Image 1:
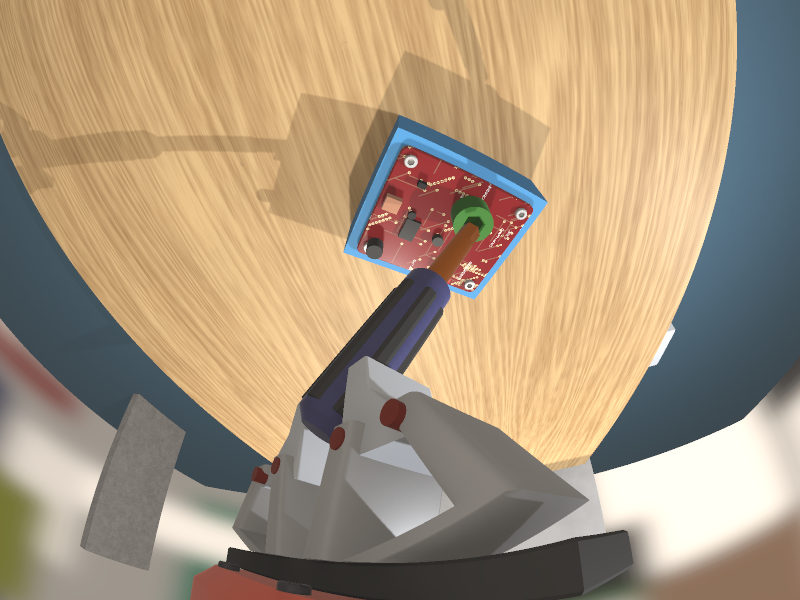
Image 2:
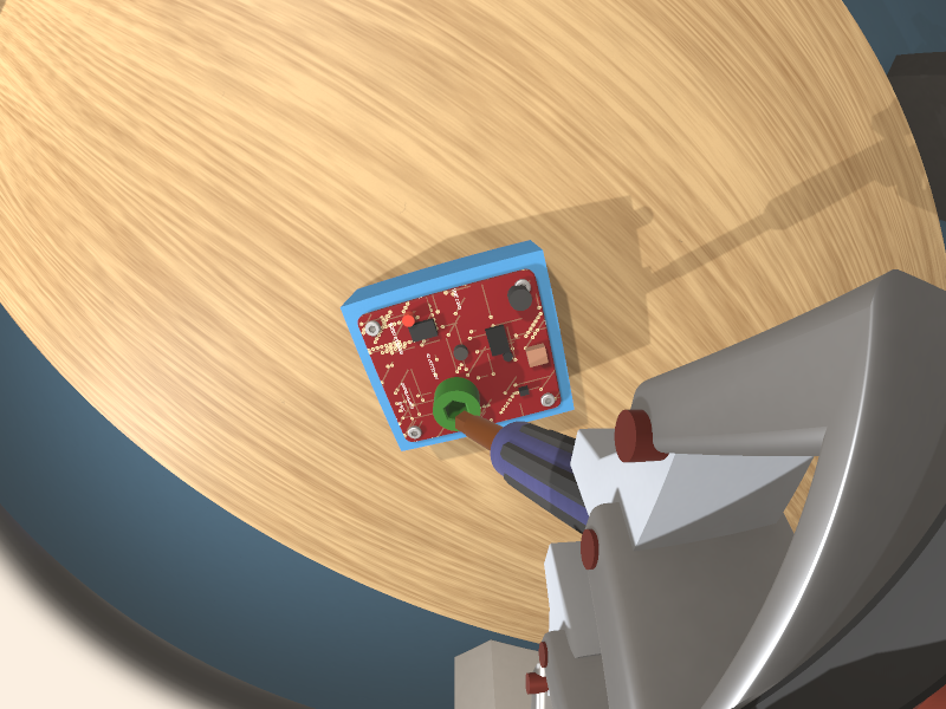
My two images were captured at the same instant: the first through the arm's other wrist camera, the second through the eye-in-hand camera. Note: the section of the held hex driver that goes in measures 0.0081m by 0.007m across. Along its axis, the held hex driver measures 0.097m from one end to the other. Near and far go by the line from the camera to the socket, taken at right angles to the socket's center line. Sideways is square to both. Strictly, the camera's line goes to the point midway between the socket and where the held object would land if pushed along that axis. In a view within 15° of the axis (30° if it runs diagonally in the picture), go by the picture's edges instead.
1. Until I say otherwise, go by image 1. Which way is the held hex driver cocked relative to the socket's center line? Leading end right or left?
right
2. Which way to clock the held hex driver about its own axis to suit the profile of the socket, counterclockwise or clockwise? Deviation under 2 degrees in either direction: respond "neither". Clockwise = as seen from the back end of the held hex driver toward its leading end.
counterclockwise
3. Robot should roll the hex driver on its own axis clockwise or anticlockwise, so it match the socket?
anticlockwise
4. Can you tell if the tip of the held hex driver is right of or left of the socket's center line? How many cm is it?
0.2 cm left
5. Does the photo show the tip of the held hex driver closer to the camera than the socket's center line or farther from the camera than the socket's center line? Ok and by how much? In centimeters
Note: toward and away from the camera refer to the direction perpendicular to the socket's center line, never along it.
0.2 cm closer
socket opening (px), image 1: [473, 225]
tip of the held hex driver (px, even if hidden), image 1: [471, 230]
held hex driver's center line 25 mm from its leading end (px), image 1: [446, 263]
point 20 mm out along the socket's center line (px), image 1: [481, 251]
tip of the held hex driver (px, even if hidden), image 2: [464, 421]
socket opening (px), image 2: [456, 411]
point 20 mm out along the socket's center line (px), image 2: [456, 443]
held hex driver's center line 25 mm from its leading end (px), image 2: [494, 437]
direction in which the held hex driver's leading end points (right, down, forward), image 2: [-0.38, -0.04, 0.93]
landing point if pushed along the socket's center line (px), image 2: [464, 410]
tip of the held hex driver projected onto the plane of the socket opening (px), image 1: [468, 221]
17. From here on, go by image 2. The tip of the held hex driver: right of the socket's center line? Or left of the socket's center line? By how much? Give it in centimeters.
0.3 cm right
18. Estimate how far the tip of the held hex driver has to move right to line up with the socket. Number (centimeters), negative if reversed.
-0.3
